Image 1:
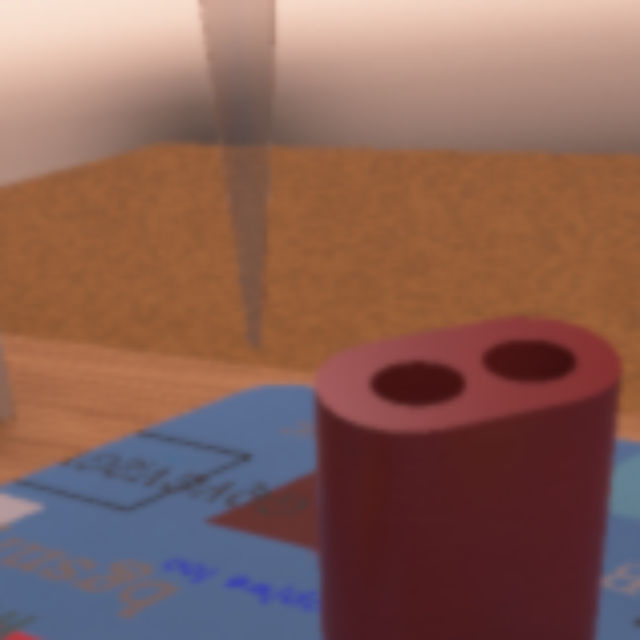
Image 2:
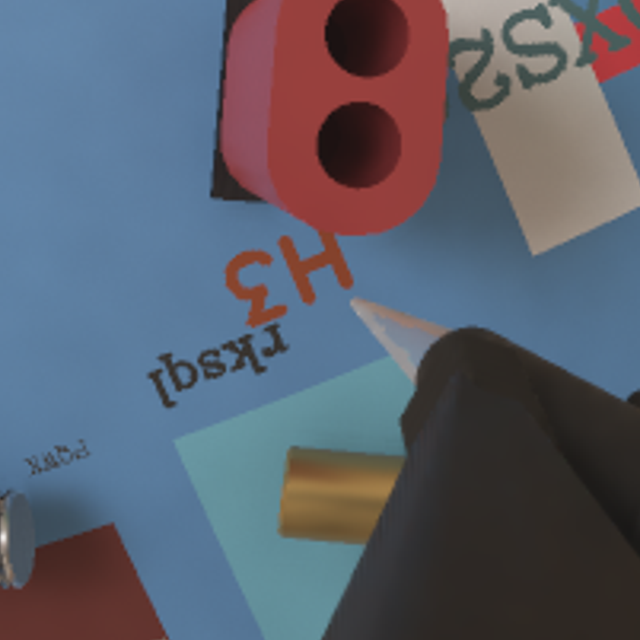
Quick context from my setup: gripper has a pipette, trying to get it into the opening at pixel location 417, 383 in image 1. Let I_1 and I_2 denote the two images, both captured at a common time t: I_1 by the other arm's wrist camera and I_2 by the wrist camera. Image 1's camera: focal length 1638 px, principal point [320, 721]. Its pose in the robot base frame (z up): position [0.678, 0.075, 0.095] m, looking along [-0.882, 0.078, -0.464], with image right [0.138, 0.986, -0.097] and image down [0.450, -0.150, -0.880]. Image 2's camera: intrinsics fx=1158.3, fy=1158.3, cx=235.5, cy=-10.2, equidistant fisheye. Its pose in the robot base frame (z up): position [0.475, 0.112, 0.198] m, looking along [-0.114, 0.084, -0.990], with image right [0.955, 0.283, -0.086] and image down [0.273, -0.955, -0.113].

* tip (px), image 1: [255, 344]
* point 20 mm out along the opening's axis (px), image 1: [419, 229]
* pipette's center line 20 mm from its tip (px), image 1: [247, 181]
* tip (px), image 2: [356, 303]
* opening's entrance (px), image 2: [359, 145]
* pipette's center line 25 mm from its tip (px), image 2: [413, 342]
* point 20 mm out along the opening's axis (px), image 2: [395, 150]
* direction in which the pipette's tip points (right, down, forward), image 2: [-0.15, 0.08, 0.98]
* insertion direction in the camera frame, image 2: [-0.12, 0.10, 0.99]
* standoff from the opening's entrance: 9.1 mm
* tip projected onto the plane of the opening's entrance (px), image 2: [342, 292]
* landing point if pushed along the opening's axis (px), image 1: [259, 412]
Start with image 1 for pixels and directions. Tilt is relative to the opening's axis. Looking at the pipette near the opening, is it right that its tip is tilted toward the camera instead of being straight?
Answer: No
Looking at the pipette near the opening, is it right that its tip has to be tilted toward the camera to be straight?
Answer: Yes
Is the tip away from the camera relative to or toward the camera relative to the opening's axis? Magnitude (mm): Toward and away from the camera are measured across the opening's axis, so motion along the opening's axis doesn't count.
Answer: toward, 6.7 mm
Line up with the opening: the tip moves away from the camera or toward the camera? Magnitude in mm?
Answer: away, 6.7 mm
